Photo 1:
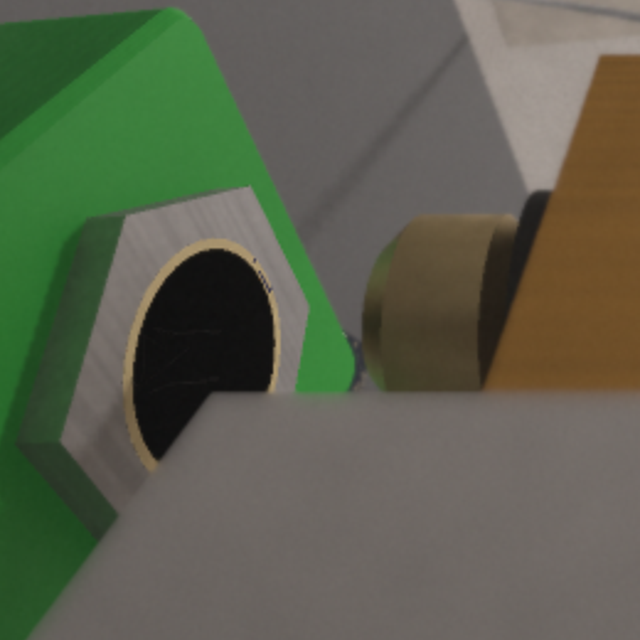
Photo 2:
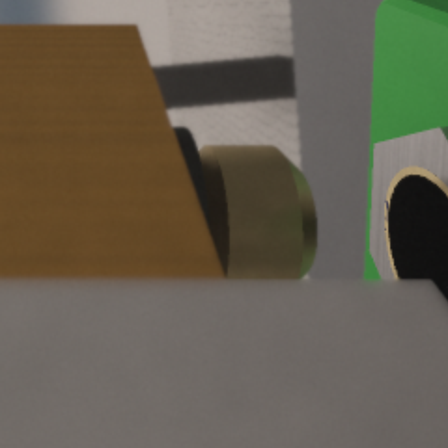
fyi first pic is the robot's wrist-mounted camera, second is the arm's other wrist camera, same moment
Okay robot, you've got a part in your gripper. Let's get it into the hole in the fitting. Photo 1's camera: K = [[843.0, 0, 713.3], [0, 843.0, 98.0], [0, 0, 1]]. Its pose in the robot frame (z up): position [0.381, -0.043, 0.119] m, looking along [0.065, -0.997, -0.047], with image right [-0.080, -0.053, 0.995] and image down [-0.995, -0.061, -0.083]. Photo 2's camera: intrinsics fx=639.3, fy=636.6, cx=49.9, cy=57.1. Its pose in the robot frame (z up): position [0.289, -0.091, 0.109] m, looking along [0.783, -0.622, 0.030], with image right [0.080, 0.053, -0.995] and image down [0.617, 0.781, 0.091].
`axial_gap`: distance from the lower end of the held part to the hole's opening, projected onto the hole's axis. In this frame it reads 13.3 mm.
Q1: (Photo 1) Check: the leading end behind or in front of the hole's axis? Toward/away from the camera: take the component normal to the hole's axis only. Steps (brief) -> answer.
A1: Photo 1: leading end at (389, 312), hole at (212, 358)
Photo 2: leading end at (296, 219), hole at (429, 257)
Let g be the gap along the axis, d the offset away from photo 1's camera, and s the offset downward in photo 1
s ≈ -3.0 mm
In photo 1 it looks 14.6 mm out along the axis: 0.83 g + 0.55 d + 0.01 s = 14.6
In photo 2 it looks -5.9 mm across the axis (down is positive): -0.99 d - 0.15 s = -5.9
Solving: g = 13.4 mm, d = 6.4 mm
Answer: Behind

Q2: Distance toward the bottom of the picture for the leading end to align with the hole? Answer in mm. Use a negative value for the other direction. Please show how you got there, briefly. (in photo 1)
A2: Leading end at (389, 312), hole at (212, 358)
Gap along the axis ≈ 13.3 mm
Pushed straight in, it lands at (256, 322)
Its miss has a component of 33.5 px toward the top of the picture
Scale that way ≈ 11.11 px/mm
Offset = 33.5 / 11.11 = 3.0 mm
Answer: +3.0

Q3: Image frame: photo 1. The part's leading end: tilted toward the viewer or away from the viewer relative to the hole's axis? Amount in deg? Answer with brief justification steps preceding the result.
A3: Leading end at (389, 312)
10 mm back along its center line: (493, 312)
If it were straight, that would be at (491, 305)
The difference has a component of 2.2 px away from the viewer
At about 3.32 px/mm, that's 2.2 / 3.32 = 0.7 mm
Its back end leans asin(0.7 / 10) = 4° that way, so its leading end points toward the viewer
Answer: 4° toward
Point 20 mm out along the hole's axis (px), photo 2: (259, 270)
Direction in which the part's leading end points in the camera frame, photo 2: [1.00, 0.00, 0.00]
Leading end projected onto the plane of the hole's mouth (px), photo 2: (401, 210)
